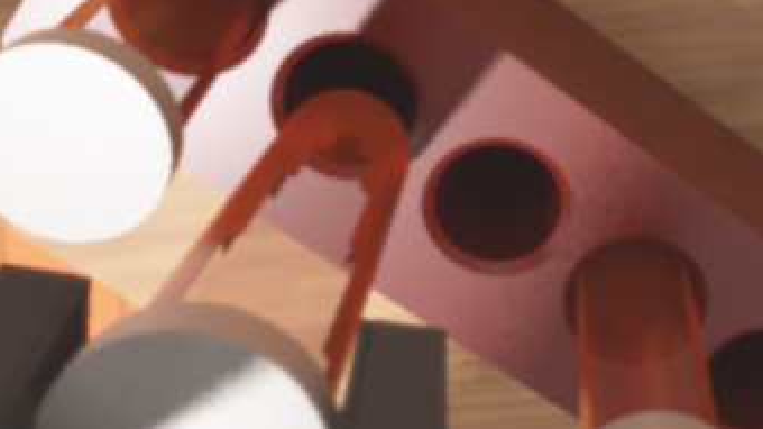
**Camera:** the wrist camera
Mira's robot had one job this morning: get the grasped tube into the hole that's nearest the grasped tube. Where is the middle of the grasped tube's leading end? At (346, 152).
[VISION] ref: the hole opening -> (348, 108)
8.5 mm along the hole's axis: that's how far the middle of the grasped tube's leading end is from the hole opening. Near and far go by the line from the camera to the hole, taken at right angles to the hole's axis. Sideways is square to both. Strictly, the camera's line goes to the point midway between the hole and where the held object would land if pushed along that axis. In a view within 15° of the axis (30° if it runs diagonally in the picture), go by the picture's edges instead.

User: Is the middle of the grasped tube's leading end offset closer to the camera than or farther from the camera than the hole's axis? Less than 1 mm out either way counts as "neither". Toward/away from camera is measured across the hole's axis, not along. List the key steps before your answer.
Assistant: Tip at (346, 152), hole at (348, 108)
Gap along the axis ≈ 8.5 mm
Pushed straight in, it lands at (353, 132)
Its miss has a component of 21.0 px farther from the camera
Scale that way ≈ 5.87 px/mm
Offset = 21.0 / 5.87 = 3.6 mm
So: farther
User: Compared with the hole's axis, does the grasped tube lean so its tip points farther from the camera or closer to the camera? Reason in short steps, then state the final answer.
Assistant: If it were straight, the grasped tube would be seen about 23° from end-on
It's seen about 15° from end-on
Its back end leans 23 - 15 = 8° closer to the camera, so its tip points farther from the camera
So: farther
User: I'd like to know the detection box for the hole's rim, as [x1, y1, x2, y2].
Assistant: [280, 42, 416, 170]
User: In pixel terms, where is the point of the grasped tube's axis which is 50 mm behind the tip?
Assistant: (296, 249)
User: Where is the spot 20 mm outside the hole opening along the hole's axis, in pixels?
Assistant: (330, 155)
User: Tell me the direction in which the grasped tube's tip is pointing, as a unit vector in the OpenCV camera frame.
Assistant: [-0.05, -0.32, 0.95]
